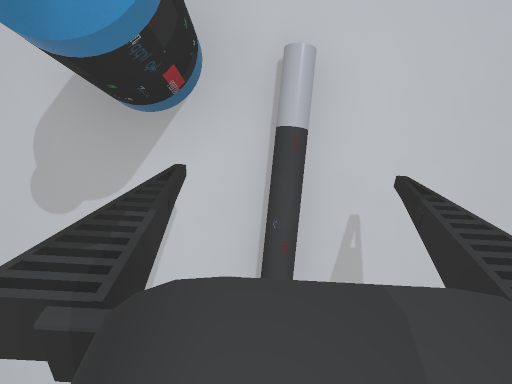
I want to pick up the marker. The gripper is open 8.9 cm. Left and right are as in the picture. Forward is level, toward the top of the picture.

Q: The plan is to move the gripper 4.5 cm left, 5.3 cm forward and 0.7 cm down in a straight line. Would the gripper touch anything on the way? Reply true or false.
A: true
